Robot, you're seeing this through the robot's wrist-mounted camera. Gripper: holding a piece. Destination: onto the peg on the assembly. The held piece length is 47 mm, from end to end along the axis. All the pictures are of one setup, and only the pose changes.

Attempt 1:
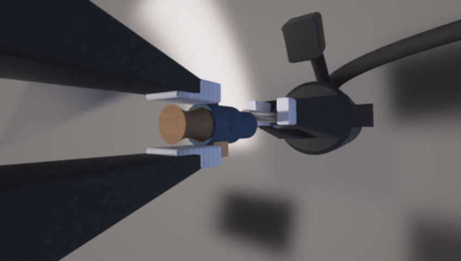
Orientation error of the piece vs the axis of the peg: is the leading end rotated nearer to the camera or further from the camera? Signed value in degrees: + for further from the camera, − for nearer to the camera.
-3

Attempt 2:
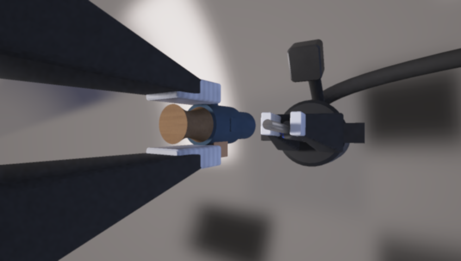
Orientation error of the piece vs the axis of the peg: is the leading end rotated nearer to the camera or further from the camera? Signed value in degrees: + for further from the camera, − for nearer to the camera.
-5

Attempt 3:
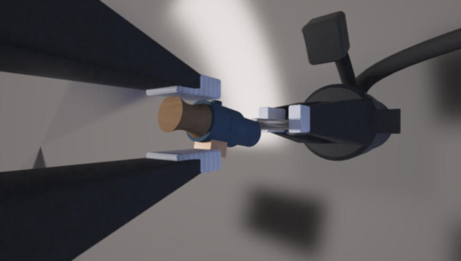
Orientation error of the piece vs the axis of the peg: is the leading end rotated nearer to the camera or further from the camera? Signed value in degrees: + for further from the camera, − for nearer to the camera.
-2

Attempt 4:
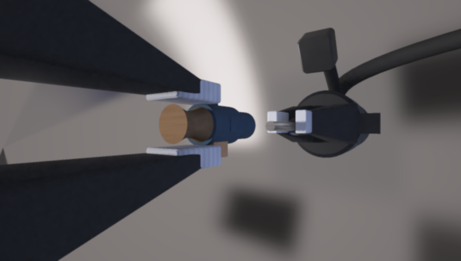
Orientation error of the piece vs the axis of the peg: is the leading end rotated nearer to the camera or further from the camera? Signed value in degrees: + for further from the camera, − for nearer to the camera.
0

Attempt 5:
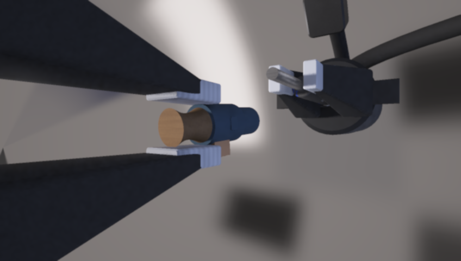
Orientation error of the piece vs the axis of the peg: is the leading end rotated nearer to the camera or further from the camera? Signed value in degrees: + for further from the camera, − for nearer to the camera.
-3
